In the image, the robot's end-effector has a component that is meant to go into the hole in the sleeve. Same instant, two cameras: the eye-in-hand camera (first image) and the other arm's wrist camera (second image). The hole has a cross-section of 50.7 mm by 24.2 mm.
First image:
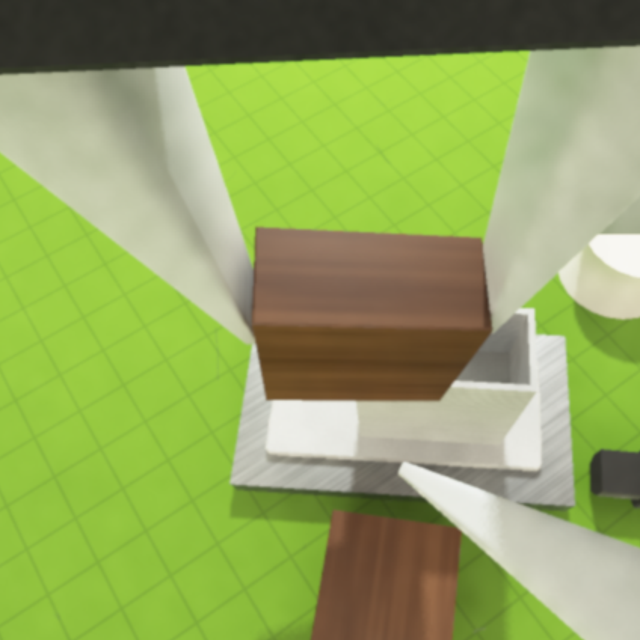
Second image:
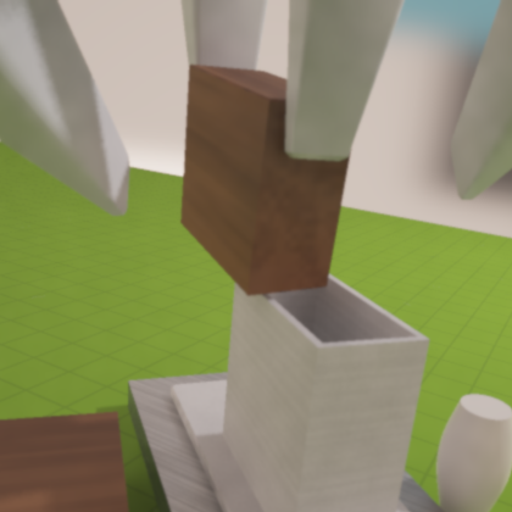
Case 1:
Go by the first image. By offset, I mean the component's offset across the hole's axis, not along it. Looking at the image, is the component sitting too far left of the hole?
Yes

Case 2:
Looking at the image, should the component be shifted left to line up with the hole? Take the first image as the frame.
No

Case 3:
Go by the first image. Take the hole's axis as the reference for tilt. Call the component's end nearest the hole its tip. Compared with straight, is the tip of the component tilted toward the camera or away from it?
The tip is tilted 2° away from the camera.

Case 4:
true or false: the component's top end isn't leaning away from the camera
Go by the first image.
true

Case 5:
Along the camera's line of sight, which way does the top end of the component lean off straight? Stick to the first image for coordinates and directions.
Toward the camera

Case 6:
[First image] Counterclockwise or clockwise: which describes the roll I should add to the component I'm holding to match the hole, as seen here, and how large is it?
Clockwise, 6°.

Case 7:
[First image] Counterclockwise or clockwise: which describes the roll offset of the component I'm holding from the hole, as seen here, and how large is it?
Counterclockwise, 6°.

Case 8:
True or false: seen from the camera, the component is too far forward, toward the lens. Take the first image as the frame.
True

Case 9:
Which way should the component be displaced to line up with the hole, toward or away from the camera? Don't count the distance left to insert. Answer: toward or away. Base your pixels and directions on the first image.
away

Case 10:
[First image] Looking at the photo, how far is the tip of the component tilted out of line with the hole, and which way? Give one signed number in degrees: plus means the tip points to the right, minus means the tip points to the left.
-8°
